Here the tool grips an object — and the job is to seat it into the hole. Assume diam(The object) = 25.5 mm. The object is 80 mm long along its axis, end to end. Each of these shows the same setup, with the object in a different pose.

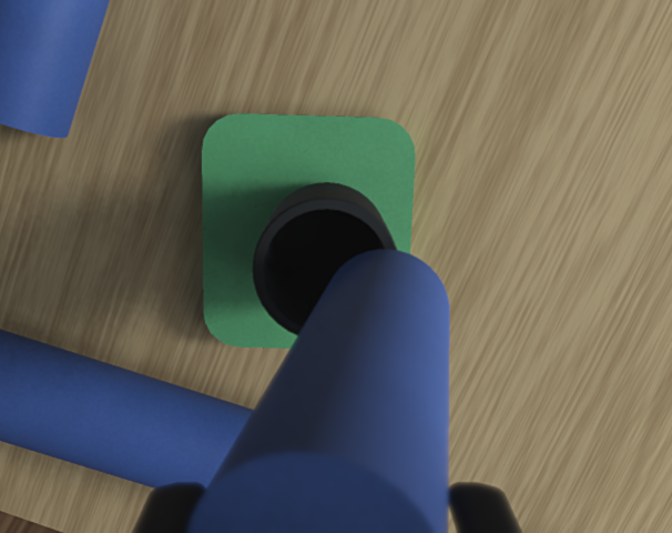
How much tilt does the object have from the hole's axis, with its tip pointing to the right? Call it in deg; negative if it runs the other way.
10

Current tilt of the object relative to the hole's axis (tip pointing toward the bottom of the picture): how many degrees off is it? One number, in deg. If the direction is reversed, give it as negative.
-2
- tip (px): (386, 310)

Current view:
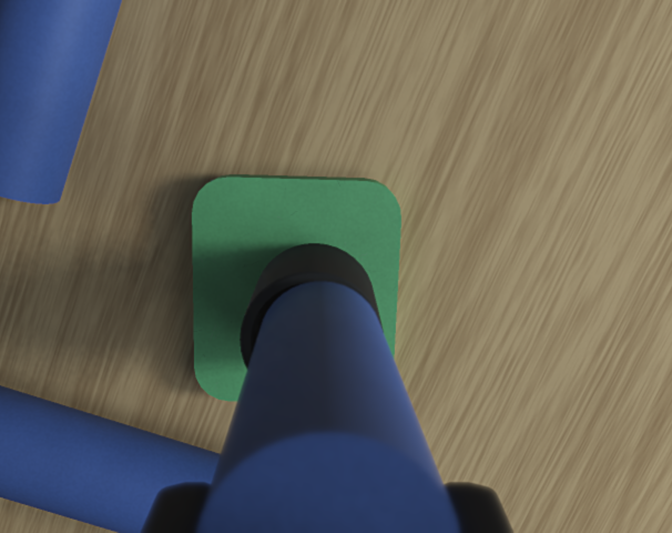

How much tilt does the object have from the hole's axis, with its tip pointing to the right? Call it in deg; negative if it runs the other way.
-1

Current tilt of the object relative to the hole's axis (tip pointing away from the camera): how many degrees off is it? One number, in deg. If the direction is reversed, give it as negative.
4
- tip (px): (320, 342)

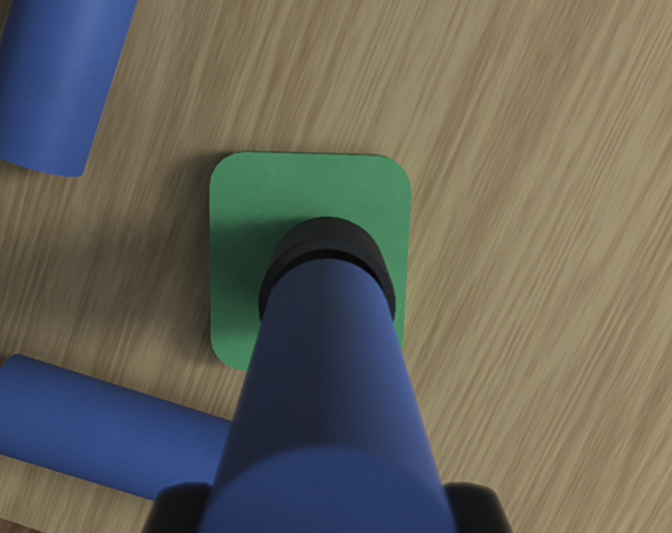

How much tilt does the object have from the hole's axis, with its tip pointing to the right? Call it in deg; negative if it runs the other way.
0

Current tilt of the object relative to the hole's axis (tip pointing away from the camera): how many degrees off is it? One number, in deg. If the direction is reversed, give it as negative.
0
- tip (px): (327, 319)
